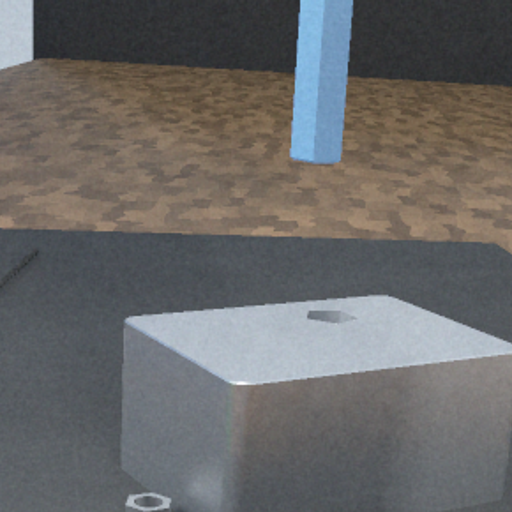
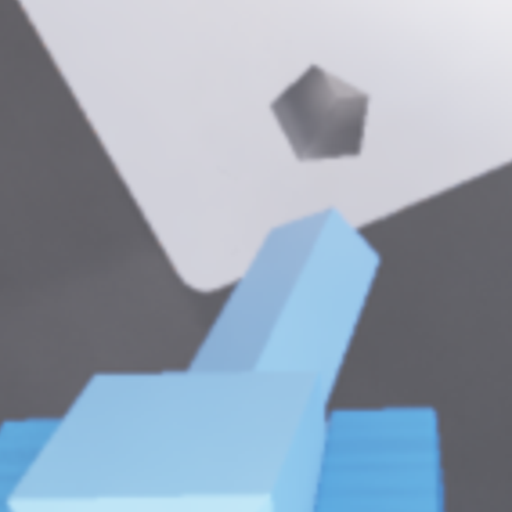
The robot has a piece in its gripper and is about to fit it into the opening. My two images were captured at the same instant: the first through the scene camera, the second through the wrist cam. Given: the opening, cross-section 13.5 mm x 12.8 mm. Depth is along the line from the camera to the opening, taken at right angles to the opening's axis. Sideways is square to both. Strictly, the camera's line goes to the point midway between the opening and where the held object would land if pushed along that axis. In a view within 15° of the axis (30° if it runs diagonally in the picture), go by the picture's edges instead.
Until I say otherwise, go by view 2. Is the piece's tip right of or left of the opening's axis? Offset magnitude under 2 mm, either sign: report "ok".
Right
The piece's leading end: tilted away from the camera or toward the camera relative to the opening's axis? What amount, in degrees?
0°
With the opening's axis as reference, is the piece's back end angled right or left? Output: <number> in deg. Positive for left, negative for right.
0
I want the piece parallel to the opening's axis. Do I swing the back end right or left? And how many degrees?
0°
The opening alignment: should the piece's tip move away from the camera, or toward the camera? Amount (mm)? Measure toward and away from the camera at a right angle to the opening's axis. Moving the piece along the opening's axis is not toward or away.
Toward, 3 mm
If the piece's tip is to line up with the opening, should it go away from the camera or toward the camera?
Toward
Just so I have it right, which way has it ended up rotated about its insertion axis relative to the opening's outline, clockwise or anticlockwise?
Clockwise
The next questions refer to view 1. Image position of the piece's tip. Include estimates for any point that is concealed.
(316, 160)
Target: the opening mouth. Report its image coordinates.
(330, 316)
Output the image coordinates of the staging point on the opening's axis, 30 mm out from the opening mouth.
(339, 196)
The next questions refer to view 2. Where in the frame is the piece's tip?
(322, 258)
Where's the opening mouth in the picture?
(322, 116)
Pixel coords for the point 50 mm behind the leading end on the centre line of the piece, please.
(231, 451)
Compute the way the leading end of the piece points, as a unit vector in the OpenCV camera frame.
[0.01, -0.43, 0.90]
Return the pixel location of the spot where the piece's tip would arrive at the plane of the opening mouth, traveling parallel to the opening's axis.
(365, 164)
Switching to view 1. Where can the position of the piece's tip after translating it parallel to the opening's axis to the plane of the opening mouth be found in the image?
(305, 309)
